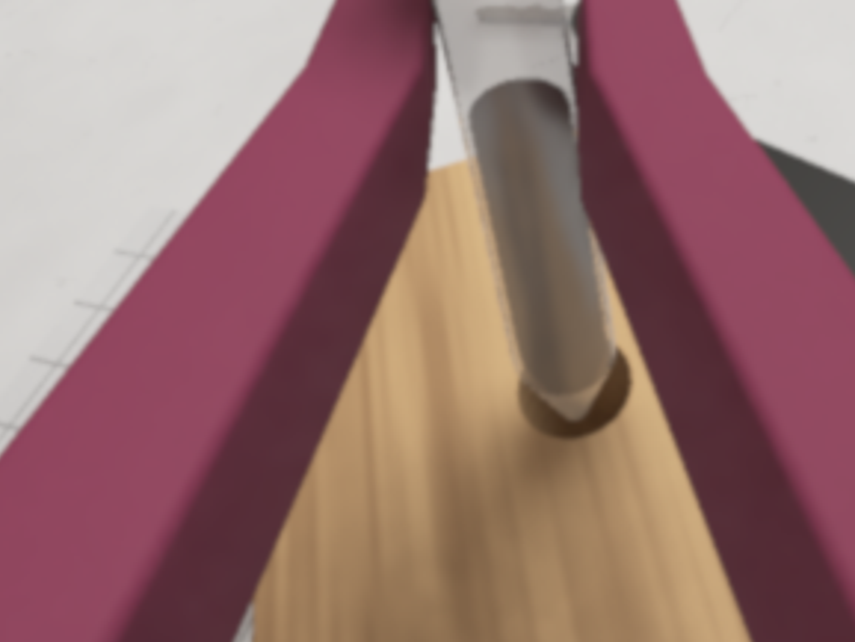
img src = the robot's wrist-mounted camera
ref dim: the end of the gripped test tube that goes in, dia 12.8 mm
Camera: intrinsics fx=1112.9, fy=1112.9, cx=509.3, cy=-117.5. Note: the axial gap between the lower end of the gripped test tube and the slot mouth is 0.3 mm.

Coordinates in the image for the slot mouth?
x=574, y=383

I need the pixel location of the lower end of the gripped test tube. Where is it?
x=574, y=408

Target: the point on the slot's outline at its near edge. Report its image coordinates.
x=591, y=434

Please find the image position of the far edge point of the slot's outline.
x=558, y=337

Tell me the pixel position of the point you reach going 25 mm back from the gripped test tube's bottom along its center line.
x=549, y=272

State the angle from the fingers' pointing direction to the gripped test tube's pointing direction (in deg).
90 deg

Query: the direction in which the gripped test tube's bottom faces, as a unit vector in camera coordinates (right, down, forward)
[0.15, 0.86, 0.49]

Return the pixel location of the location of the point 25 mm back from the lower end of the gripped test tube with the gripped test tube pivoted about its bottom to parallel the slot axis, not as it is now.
x=530, y=275

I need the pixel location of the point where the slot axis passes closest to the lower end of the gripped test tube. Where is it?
x=573, y=382

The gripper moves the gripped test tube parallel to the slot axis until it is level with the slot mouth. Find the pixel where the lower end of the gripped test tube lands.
x=575, y=410

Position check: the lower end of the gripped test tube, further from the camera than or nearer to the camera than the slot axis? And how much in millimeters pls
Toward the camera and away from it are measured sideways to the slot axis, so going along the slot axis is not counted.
nearer, 3.6 mm

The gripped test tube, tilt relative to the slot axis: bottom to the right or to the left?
left

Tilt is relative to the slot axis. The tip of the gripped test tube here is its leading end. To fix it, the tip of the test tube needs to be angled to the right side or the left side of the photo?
It needs to be angled to the right side.
